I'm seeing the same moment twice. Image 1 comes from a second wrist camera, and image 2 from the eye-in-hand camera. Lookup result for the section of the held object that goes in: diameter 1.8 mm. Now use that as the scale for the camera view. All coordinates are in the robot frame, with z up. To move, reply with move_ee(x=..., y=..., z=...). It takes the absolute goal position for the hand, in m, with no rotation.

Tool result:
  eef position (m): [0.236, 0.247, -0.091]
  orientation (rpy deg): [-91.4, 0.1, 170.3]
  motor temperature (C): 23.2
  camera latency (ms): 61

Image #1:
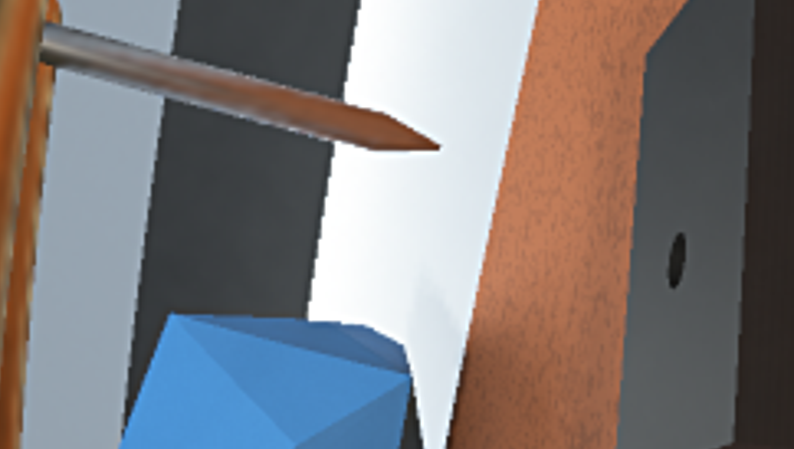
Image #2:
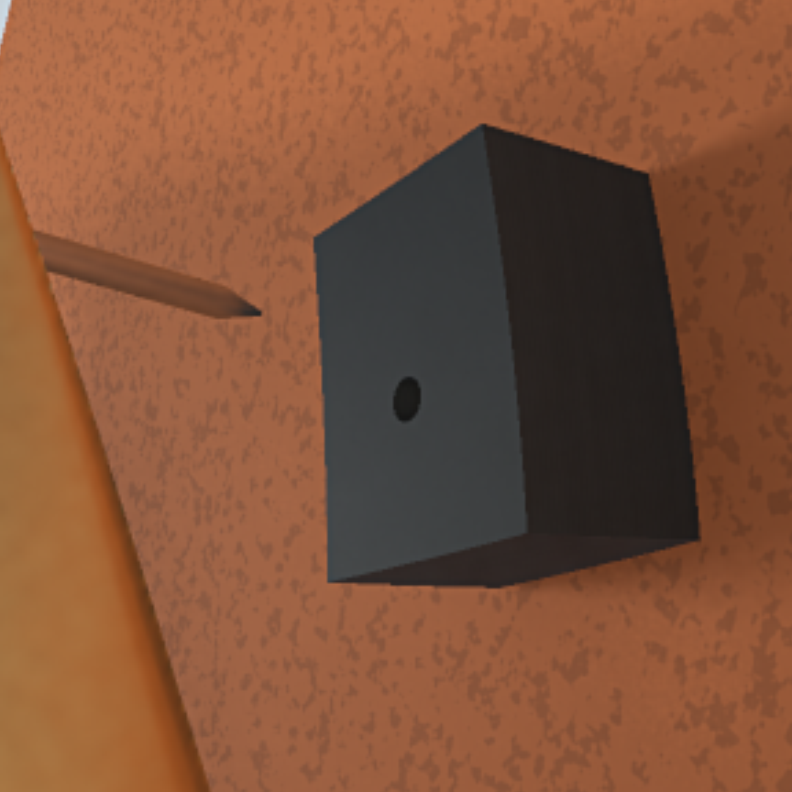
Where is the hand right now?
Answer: [0.236, 0.247, -0.091]
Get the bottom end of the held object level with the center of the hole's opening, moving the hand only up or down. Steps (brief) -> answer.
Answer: Now at [0.236, 0.247, -0.091]
Move by [0.000, 0.000, -0.012]
x: 0.236 + 0.000 = 0.236
y: 0.247 + 0.000 = 0.247
z: -0.091 - 0.012 = -0.103
Answer: move_ee(x=0.236, y=0.247, z=-0.103)
